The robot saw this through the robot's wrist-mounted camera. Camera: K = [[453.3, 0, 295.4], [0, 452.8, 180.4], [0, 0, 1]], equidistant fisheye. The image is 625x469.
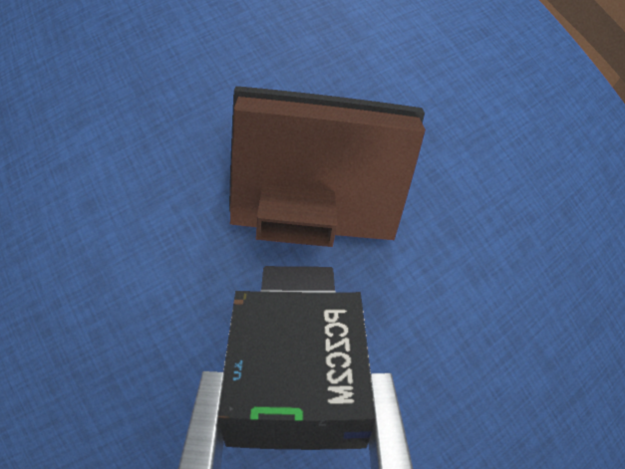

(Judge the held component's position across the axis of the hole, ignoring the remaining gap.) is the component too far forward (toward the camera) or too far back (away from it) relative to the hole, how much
too far back, 7 mm
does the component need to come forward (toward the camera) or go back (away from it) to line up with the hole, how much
forward, 7 mm
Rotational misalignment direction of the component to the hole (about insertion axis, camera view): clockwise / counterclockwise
counterclockwise
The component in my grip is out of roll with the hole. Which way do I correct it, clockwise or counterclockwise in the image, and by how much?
Clockwise, by 5.8°.
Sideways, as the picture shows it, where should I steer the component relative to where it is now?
Further left
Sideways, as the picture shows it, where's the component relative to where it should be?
Too far right
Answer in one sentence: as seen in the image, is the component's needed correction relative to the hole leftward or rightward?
Its needed correction is leftward.
